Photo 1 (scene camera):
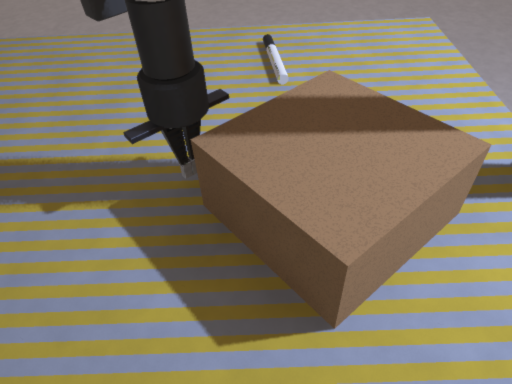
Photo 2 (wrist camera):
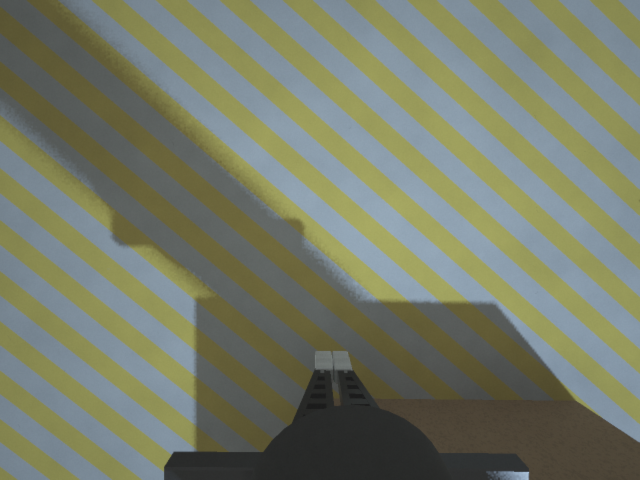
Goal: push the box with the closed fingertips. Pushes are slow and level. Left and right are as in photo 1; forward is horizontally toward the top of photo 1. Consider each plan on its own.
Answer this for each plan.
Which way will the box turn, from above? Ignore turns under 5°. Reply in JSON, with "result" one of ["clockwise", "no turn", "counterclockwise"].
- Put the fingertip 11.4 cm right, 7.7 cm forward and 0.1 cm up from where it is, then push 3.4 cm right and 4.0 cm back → {"result": "clockwise"}
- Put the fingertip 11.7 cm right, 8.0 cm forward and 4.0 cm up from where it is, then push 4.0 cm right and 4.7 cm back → {"result": "clockwise"}
